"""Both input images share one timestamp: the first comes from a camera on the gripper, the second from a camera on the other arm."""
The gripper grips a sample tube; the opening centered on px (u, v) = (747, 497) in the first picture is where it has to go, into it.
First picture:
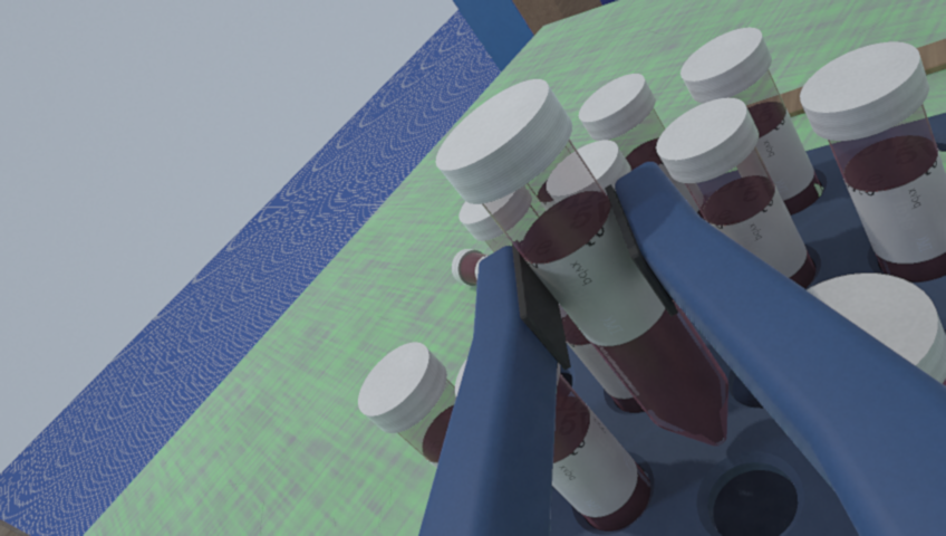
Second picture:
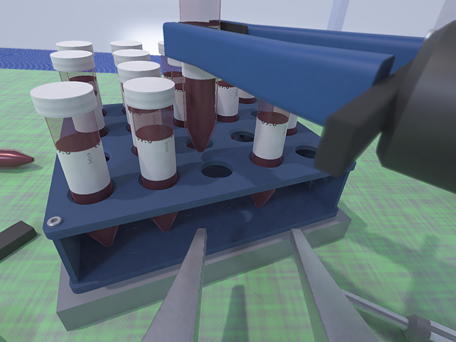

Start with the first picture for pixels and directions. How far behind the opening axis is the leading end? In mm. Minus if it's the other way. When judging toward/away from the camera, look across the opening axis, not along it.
14.8
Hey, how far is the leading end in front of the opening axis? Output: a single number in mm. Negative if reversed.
-14.8
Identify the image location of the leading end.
[716, 437]
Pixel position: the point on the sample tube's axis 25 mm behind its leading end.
[675, 380]
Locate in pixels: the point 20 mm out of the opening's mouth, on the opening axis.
[714, 453]
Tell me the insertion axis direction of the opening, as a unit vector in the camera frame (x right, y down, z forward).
[0.57, 0.67, 0.47]
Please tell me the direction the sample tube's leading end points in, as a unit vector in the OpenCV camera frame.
[0.57, 0.67, 0.47]
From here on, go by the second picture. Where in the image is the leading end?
[200, 151]
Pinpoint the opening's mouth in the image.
[216, 166]
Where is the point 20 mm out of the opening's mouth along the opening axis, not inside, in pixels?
[217, 140]
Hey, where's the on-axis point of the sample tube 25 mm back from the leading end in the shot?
[200, 117]
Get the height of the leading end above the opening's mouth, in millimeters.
6.0
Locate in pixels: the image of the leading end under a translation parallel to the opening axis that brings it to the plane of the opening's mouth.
[200, 158]
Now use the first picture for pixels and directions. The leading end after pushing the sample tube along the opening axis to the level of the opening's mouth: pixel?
[726, 450]
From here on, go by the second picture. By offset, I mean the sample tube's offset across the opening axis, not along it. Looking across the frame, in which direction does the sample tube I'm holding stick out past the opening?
To the left.
